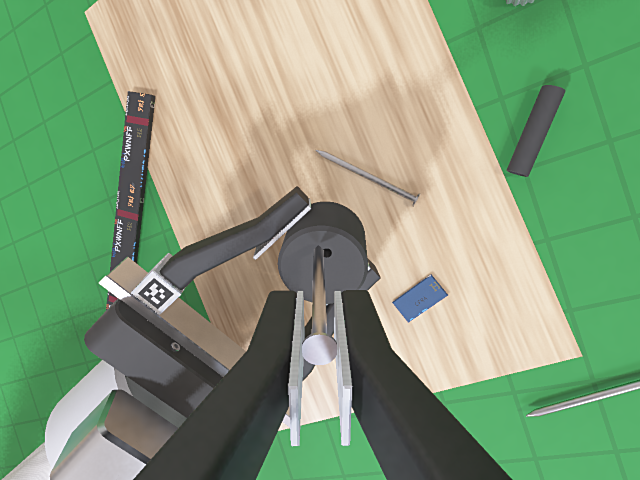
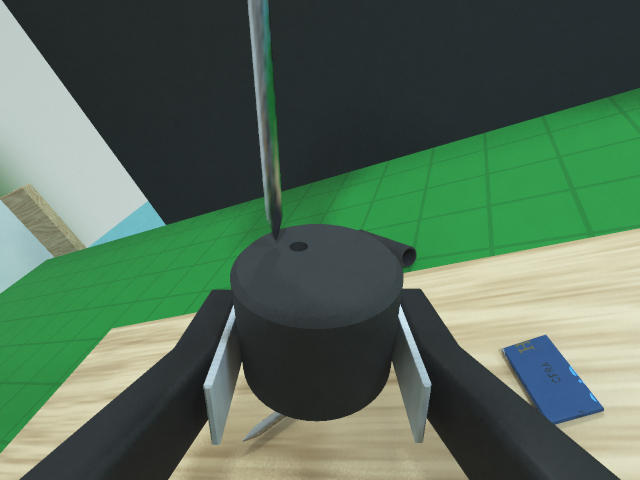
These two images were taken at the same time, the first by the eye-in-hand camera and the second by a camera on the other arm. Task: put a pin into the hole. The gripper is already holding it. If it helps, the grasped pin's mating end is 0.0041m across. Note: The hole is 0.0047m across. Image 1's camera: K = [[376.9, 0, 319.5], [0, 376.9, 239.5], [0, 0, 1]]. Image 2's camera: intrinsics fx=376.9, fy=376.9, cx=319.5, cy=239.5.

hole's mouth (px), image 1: (326, 253)
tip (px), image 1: (318, 245)
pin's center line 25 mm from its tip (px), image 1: (318, 271)
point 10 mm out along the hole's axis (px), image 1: (325, 264)
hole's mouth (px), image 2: (298, 246)
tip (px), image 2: (276, 239)
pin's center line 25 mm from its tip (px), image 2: (268, 136)
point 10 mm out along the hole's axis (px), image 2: (297, 210)
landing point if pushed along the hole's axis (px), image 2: (276, 245)
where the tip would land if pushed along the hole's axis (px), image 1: (318, 243)
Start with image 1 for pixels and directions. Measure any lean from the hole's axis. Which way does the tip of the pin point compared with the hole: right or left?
Left
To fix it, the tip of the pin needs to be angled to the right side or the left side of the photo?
It needs to be angled to the right side.
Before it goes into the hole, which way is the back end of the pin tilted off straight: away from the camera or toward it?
The back end is tilted 6.2° toward the camera.
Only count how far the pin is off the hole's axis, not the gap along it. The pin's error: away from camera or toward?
Toward the camera.
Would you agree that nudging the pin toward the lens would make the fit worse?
Yes
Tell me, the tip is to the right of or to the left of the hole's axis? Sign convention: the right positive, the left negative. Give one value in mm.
-3.9
